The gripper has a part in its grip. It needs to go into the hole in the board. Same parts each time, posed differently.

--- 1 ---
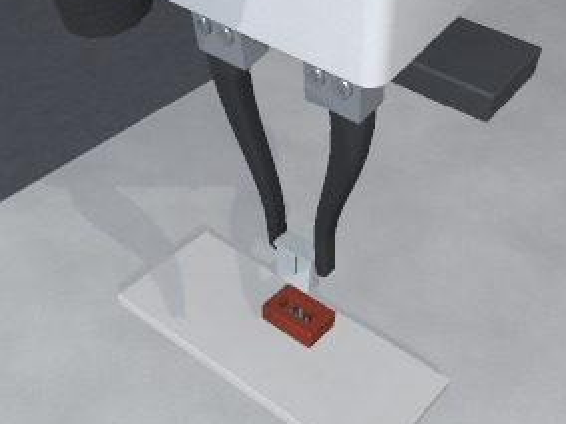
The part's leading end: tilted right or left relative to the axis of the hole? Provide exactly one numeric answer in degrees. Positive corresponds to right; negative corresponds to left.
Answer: 0
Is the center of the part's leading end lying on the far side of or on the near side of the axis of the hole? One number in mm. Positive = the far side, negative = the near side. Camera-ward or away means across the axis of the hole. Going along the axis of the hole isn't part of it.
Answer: 5.7

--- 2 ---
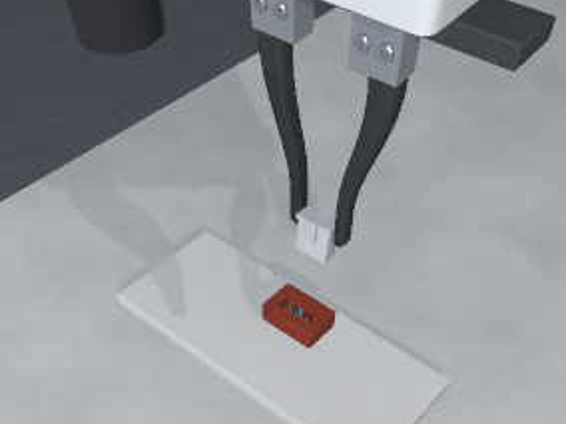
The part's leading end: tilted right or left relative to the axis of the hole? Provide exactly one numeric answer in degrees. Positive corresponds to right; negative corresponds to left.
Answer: -2
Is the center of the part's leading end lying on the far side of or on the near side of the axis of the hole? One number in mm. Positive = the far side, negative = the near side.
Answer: 32.6

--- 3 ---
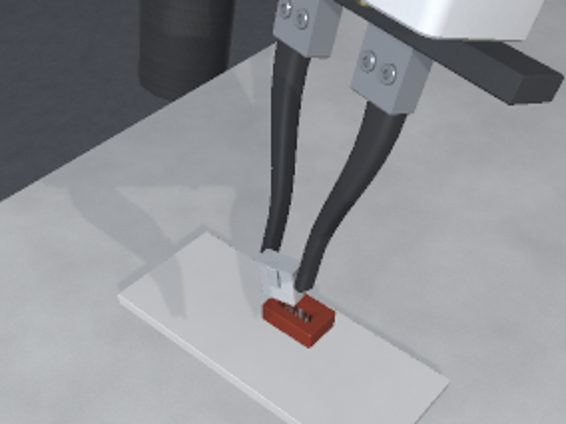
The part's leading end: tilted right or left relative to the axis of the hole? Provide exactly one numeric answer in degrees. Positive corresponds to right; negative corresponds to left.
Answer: 7
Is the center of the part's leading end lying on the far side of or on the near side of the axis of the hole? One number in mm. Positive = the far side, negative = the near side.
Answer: 4.6

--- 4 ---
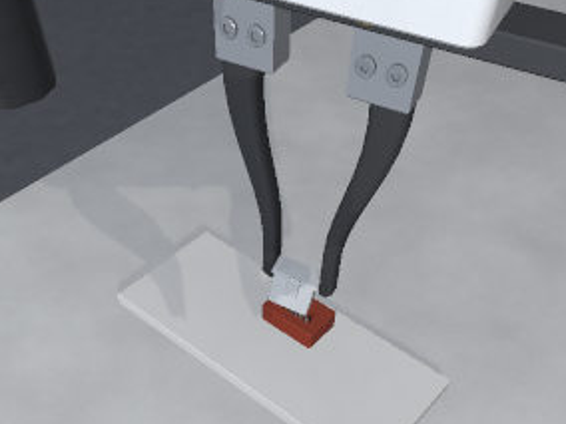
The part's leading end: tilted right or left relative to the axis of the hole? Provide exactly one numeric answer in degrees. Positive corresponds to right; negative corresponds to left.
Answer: -9
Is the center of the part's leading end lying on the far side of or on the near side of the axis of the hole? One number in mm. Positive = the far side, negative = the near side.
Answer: -5.1

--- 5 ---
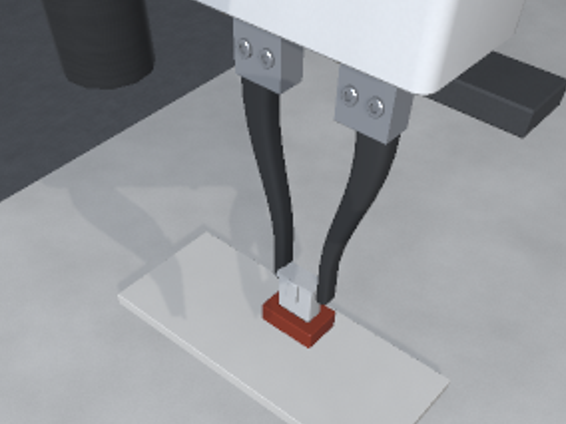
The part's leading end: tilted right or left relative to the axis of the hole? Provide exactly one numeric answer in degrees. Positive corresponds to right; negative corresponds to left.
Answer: 0
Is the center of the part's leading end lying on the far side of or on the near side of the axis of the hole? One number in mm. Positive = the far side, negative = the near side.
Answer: 0.0

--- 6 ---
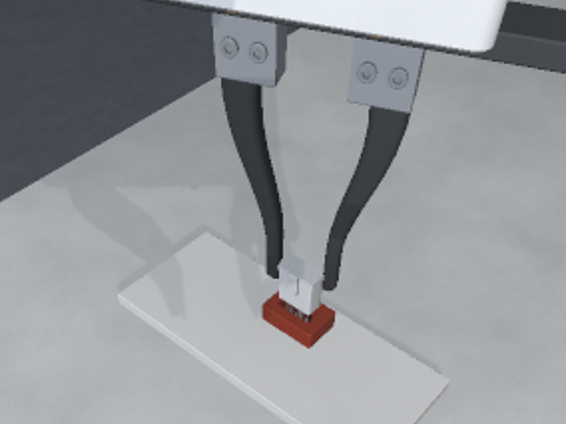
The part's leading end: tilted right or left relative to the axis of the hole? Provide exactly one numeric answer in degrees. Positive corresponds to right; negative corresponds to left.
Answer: 0
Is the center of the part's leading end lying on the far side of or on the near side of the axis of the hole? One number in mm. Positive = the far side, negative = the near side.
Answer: -0.1

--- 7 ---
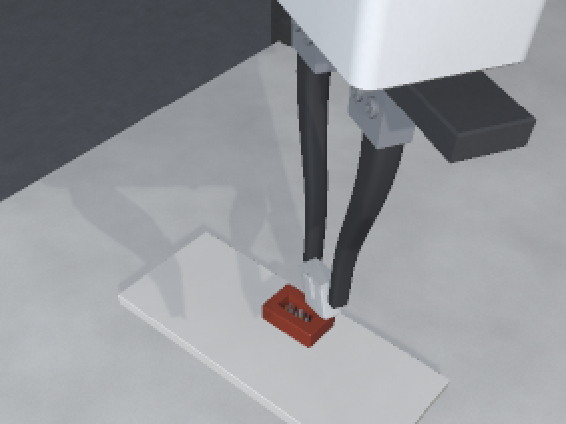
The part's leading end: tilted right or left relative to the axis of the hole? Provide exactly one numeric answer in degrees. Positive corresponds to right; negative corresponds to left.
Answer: 12
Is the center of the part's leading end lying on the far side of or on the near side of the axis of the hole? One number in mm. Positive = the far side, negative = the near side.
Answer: -2.1

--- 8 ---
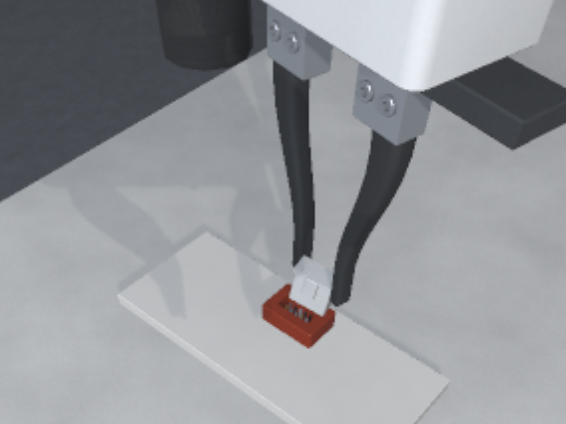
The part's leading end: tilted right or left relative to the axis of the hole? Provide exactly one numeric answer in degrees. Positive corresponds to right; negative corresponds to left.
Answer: -8
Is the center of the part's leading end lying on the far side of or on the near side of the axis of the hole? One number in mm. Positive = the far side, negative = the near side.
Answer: 0.9
